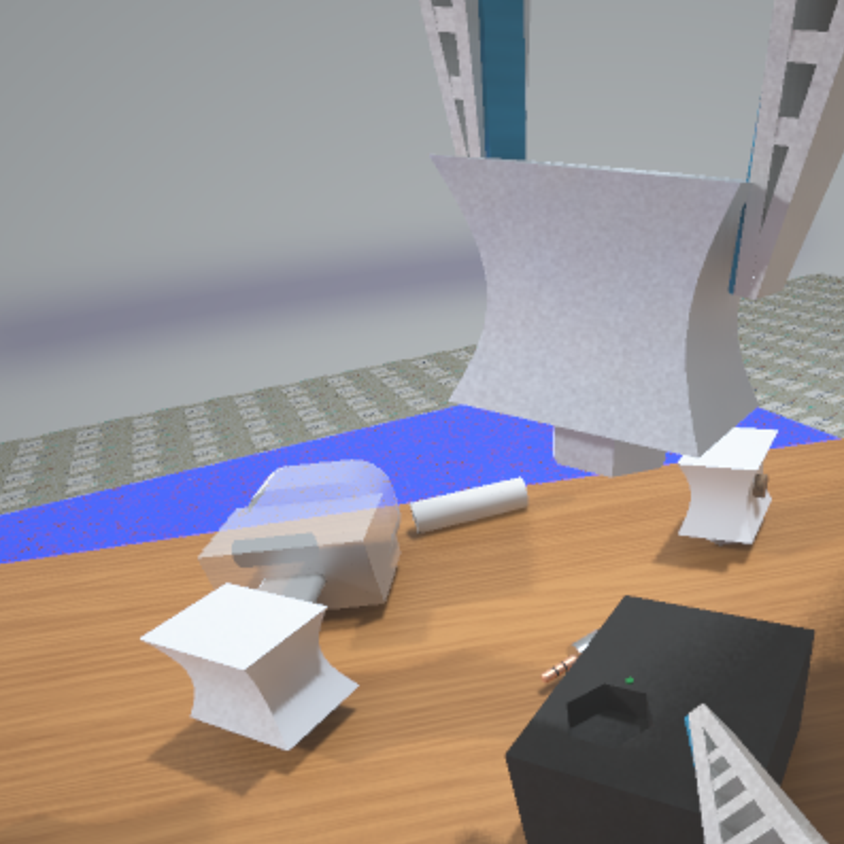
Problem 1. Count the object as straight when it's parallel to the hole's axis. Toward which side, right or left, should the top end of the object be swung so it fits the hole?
left
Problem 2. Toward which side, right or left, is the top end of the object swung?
right
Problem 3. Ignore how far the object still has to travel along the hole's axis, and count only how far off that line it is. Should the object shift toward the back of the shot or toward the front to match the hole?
Toward the back
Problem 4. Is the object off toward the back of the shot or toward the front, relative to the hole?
Toward the front
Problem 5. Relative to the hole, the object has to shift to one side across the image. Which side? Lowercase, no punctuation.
left
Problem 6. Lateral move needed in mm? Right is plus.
-4 mm
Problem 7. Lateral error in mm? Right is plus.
4 mm
